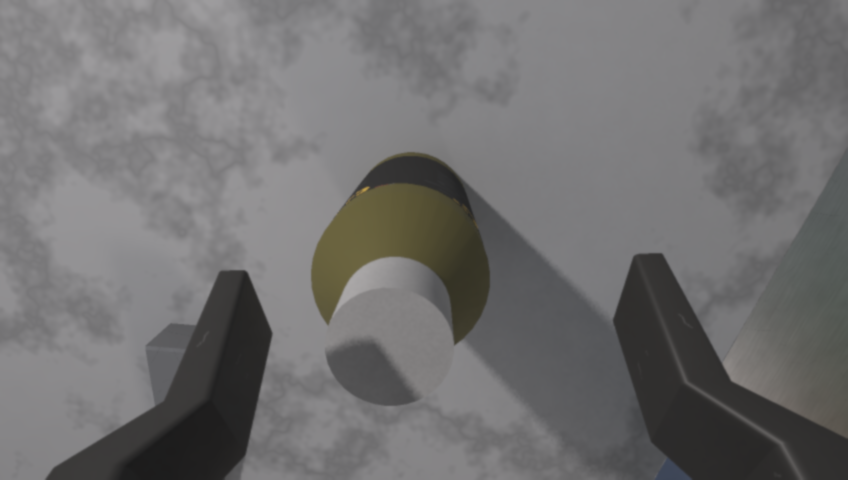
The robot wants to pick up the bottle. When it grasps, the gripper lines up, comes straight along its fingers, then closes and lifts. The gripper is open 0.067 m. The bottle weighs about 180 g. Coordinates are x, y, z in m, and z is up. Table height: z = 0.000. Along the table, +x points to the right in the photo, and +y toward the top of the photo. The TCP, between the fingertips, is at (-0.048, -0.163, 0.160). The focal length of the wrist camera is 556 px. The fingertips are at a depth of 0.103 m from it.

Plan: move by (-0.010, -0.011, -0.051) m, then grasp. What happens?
It's held firmly, and lifts cleanly.

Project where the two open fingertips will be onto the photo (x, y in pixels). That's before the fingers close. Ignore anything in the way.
(281, 274) and (520, 264)

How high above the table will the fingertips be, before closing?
0.109 m

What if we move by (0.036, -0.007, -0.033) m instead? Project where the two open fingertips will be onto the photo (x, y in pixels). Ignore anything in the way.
(446, 280) and (721, 269)

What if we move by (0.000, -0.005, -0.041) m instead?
(309, 264) and (567, 253)

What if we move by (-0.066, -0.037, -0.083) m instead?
(151, 313) and (341, 306)

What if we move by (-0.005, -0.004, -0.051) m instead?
(300, 250) and (542, 240)

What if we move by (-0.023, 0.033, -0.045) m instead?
(214, 115) and (482, 102)
